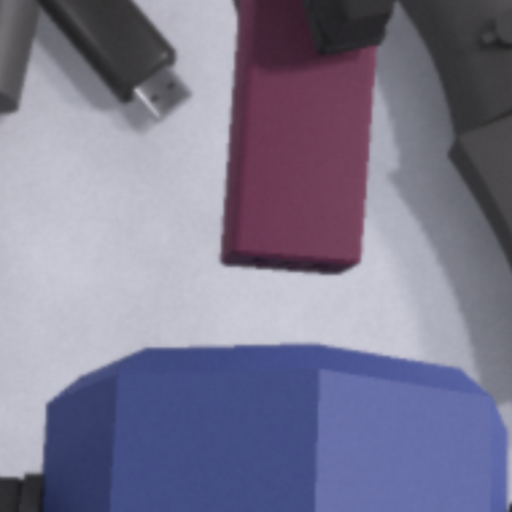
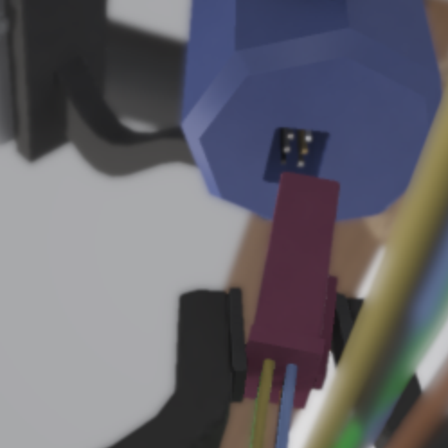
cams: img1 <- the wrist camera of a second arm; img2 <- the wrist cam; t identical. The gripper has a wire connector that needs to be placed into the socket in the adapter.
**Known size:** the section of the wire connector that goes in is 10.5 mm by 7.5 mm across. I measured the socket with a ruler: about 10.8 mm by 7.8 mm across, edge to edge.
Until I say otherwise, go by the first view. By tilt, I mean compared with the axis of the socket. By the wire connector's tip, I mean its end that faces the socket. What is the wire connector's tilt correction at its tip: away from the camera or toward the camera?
The tip needs 9° toward the camera.

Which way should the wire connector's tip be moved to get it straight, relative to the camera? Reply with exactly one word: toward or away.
toward

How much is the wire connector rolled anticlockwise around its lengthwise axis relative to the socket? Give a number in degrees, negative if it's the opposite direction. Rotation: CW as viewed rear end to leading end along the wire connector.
3

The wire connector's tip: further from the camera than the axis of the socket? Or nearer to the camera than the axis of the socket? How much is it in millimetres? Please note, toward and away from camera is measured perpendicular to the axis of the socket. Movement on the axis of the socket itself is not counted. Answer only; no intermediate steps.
0 mm
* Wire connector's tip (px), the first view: (288, 265)
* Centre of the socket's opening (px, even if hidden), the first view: (303, 383)
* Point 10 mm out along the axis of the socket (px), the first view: (307, 263)
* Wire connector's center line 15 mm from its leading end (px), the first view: (301, 82)
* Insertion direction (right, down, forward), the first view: [-0.06, 0.98, -0.17]
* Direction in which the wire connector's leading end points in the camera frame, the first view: [-0.07, 1.00, -0.01]
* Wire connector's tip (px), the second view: (305, 202)
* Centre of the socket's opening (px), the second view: (296, 157)
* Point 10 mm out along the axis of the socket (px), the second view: (298, 210)
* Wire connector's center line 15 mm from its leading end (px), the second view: (290, 293)
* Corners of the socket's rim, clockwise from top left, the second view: (275, 126), (332, 132), (315, 187), (261, 181)
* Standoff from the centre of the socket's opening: 10 mm
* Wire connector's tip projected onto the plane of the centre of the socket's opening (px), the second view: (302, 150)
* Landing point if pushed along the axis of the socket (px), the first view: (283, 384)

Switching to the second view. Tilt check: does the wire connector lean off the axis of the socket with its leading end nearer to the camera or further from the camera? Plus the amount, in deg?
1 degree further
